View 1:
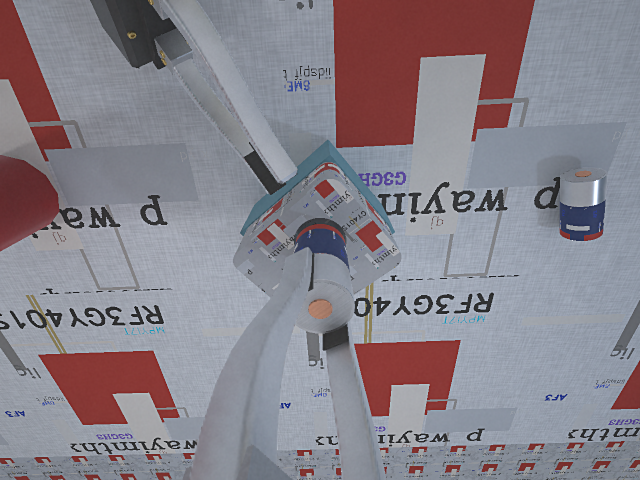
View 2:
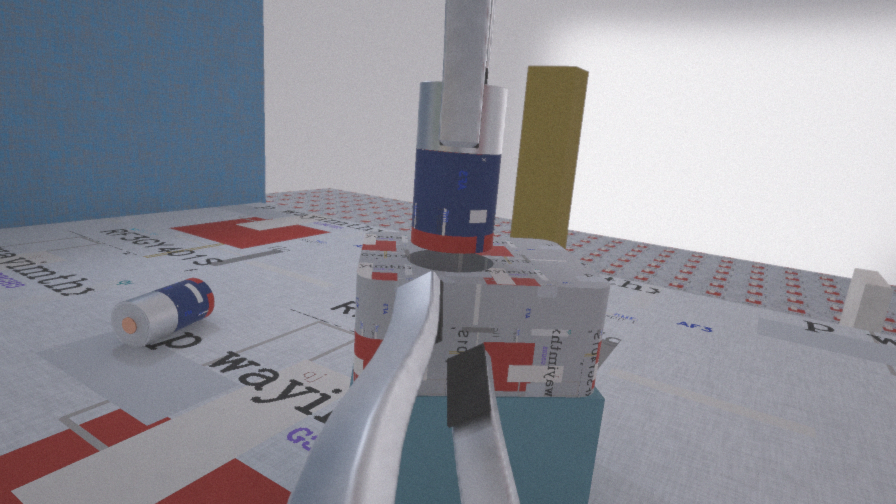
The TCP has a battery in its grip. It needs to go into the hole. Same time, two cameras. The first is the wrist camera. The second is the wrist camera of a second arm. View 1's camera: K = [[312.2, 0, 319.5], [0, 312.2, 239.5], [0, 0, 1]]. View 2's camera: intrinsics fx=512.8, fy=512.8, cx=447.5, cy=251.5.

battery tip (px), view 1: (320, 246)
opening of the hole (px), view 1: (320, 242)
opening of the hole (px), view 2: (450, 260)
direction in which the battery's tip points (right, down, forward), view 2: [-0.07, 0.97, 0.24]
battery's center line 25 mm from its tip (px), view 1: (320, 267)

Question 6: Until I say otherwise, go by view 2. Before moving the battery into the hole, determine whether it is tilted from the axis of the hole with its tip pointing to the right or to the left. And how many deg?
0.0 degrees
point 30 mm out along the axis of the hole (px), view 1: (320, 265)
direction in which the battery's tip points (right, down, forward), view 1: [0.00, -0.46, 0.89]
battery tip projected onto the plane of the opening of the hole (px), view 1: (320, 242)

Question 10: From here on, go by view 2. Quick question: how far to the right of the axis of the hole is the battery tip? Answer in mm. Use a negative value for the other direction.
0.0
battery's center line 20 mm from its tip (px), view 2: (455, 194)
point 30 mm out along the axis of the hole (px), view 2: (456, 186)
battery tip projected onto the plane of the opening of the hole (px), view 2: (450, 260)
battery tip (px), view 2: (451, 243)
